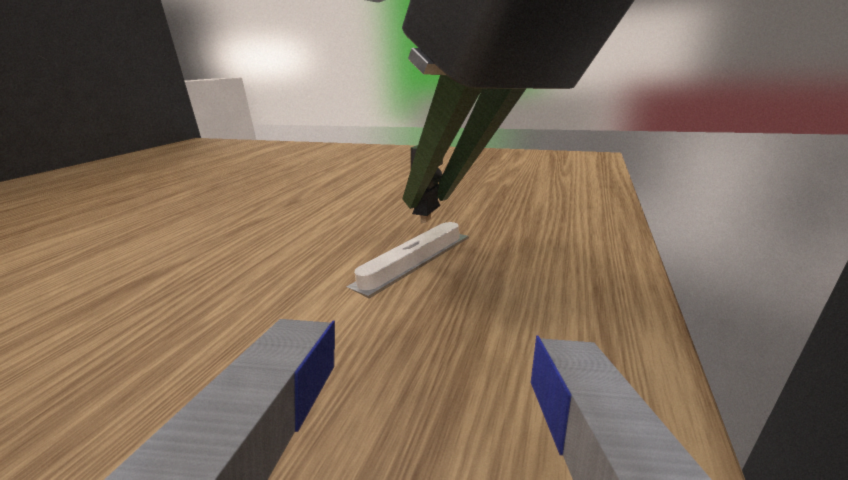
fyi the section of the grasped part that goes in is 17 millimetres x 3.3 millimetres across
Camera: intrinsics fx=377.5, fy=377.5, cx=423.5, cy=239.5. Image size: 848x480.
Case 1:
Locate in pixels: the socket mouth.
(412, 245)
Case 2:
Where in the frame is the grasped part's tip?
(426, 220)
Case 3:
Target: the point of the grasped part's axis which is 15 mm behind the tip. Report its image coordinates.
(426, 201)
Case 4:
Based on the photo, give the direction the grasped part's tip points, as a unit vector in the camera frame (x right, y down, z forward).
[-0.01, 0.93, 0.38]
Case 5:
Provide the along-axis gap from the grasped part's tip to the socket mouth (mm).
20.2
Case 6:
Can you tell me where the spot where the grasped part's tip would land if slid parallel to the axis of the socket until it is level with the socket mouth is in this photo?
(429, 244)
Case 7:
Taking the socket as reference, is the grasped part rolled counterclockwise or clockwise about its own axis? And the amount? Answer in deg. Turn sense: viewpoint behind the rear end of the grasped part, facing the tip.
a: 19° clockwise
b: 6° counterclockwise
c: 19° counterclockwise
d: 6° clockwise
c
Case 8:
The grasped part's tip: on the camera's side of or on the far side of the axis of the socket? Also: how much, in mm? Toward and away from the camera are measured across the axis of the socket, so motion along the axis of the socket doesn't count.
2.5 mm to the camera's side
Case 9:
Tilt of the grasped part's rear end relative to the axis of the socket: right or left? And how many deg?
7° right
